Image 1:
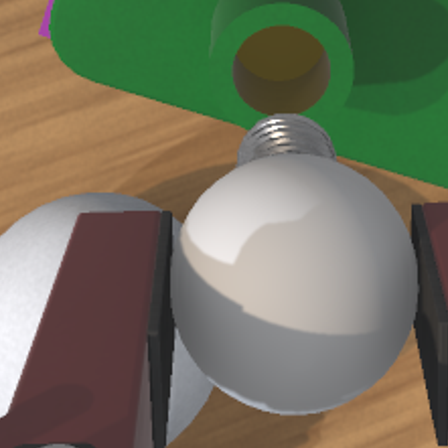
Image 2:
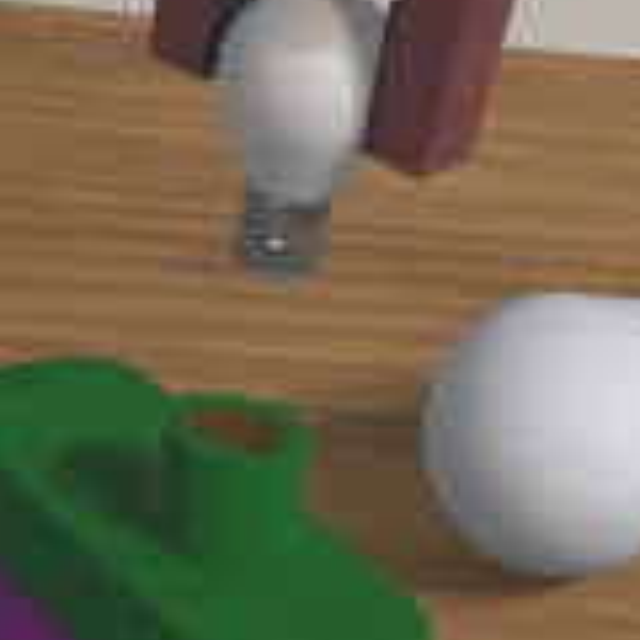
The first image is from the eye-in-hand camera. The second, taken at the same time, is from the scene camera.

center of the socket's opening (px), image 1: [281, 71]
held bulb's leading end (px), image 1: [286, 156]
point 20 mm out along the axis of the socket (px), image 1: [285, 137]
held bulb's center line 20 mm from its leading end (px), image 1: [291, 245]
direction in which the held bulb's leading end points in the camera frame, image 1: [-0.02, -0.25, 0.97]
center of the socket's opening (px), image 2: [237, 428]
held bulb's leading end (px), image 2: [274, 264]
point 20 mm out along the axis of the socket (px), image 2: [265, 290]
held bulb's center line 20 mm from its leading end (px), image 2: [302, 124]
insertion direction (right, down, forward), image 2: [-0.18, 0.96, 0.23]
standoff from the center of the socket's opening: 23.5 mm
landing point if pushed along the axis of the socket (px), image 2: [241, 427]
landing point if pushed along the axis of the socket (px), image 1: [281, 76]

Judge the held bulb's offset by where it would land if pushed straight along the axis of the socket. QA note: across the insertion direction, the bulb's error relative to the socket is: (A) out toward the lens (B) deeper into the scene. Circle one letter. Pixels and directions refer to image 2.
B

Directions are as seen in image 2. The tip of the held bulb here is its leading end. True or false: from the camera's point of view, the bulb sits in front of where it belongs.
False

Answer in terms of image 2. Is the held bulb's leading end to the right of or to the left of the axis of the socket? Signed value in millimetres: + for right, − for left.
0.4
